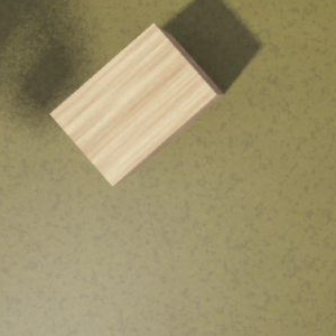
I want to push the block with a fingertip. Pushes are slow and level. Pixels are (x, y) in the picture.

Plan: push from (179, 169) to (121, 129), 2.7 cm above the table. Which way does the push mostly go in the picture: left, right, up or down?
left

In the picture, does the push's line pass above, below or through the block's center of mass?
Below it

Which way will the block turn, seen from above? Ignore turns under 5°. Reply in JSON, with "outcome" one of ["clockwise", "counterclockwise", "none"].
{"outcome": "clockwise"}
